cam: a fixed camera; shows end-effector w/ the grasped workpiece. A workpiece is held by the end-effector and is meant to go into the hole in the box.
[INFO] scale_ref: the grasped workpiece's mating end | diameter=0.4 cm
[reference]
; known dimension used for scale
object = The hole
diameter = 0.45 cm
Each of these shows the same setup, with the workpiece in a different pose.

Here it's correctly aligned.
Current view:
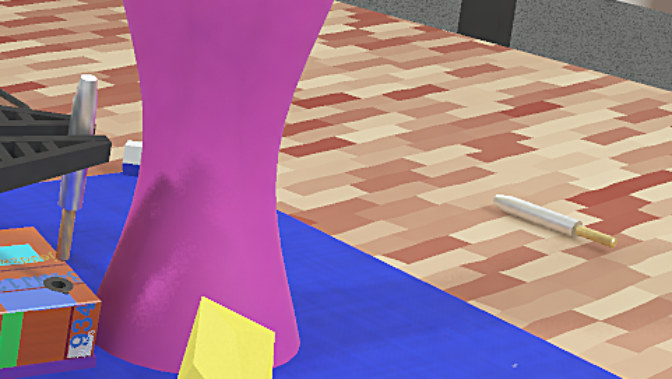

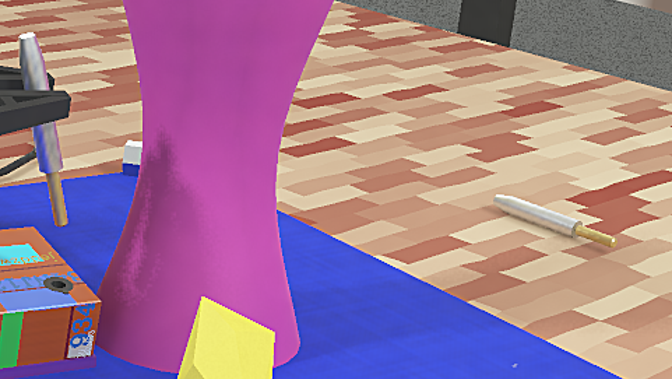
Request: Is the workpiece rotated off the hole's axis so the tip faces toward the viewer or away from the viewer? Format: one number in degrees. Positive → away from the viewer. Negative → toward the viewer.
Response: -3
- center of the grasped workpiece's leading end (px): (61, 225)
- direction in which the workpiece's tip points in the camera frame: [0.14, 0.88, 0.46]

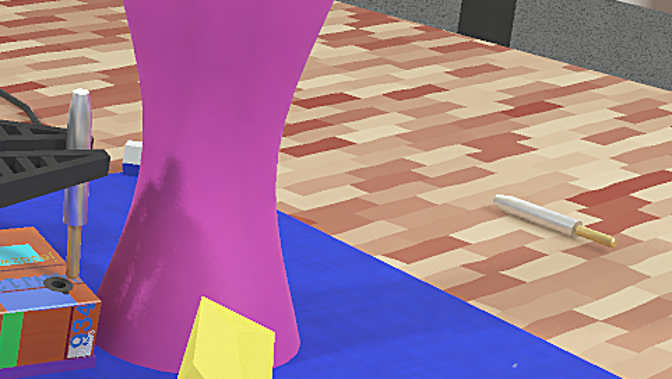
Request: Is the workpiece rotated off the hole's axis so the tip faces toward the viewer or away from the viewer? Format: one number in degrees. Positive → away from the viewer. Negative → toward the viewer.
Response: -4
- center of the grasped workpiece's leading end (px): (72, 277)
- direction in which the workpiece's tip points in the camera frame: [-0.07, 0.89, 0.45]
